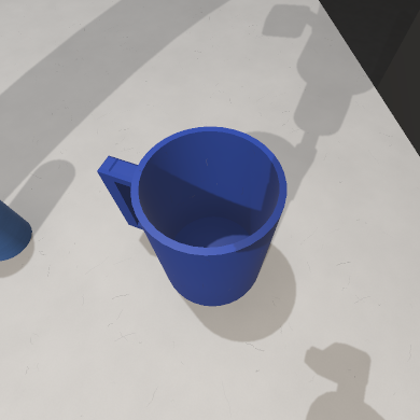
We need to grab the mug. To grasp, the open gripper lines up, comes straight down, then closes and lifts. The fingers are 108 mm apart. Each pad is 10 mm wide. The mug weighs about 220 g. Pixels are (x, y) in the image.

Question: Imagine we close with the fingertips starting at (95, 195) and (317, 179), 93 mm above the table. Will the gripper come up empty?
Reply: No
